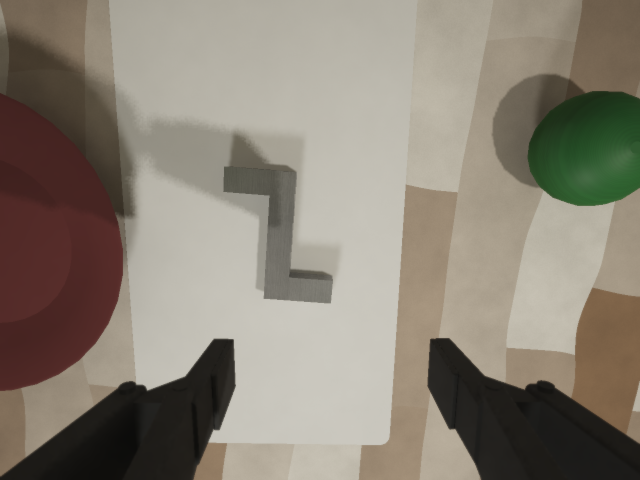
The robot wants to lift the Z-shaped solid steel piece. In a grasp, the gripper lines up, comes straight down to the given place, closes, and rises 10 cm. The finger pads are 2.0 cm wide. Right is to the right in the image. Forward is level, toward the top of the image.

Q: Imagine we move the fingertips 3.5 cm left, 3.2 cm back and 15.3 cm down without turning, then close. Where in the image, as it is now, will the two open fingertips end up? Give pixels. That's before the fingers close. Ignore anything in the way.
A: (232, 303) and (326, 302)

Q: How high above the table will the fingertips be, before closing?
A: 0.6 cm

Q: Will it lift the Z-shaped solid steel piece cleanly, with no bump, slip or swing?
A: No

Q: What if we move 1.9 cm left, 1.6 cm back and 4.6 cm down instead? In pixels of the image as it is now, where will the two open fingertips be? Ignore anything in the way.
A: (217, 346) and (363, 346)

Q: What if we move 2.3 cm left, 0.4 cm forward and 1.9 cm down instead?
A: (190, 332) and (363, 332)

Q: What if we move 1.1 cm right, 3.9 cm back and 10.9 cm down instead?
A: (286, 335) and (396, 335)

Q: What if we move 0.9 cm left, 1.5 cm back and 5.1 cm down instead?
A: (239, 340) and (381, 340)

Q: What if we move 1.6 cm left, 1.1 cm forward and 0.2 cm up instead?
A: (189, 338) and (387, 338)

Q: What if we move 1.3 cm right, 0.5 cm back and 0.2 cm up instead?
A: (270, 376) and (463, 376)

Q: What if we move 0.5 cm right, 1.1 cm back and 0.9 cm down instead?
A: (253, 376) and (433, 376)

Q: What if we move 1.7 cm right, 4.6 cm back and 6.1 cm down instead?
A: (291, 383) and (423, 383)
